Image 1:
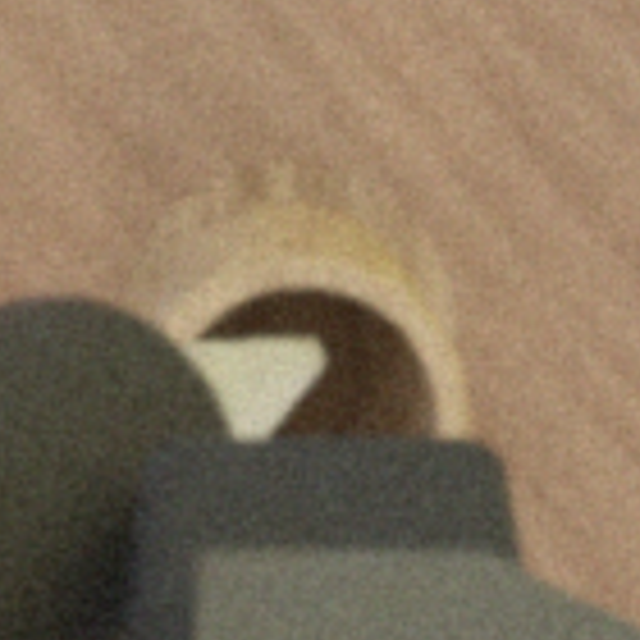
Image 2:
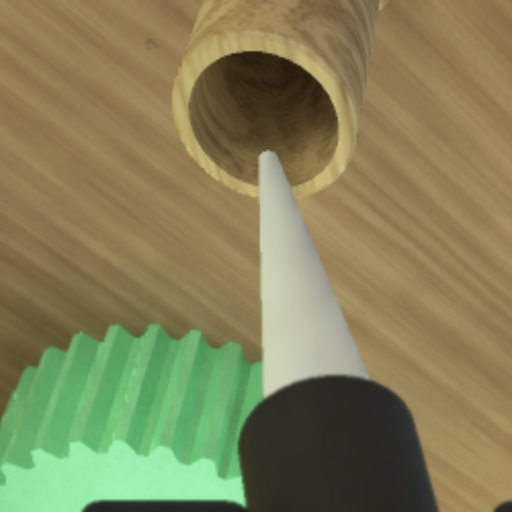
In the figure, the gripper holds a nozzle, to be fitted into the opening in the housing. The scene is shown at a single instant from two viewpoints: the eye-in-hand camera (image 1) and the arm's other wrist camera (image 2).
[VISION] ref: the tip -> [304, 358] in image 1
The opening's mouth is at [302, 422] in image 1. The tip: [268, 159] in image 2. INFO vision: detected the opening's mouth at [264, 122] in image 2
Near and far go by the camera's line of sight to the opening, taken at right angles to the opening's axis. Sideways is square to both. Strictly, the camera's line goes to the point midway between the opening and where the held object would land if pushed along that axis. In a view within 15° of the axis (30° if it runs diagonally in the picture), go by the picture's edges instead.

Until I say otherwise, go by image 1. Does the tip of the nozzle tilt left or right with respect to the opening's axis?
right

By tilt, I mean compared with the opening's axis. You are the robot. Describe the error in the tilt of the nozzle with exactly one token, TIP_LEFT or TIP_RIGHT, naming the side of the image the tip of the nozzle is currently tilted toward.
TIP_RIGHT

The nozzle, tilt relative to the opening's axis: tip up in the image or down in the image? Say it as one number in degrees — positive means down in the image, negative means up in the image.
0

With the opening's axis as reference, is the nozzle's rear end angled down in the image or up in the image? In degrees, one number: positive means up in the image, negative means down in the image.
0

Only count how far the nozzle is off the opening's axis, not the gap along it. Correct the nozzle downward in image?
Yes

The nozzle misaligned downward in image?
No

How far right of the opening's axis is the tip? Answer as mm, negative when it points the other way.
0
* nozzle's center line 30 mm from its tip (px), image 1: [105, 458]
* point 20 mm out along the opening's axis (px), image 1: [314, 501]
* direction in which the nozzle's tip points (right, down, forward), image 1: [0.25, -0.21, 0.95]
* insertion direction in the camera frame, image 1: [0.00, -0.22, 0.97]
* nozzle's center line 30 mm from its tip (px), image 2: [318, 397]
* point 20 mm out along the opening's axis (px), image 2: [225, 272]
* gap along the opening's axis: 1 mm
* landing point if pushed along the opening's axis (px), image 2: [269, 155]
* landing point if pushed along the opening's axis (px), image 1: [304, 356]

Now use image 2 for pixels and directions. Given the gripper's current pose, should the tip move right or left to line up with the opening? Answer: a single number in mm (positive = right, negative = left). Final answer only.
-1
